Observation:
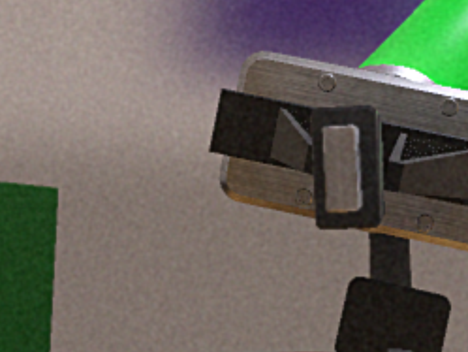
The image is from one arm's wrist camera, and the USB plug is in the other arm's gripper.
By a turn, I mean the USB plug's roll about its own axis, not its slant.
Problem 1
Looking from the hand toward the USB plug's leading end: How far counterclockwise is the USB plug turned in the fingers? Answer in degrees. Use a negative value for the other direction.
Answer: -14

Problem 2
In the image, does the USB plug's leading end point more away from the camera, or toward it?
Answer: toward

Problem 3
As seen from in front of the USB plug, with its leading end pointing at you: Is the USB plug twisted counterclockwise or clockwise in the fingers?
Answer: counterclockwise
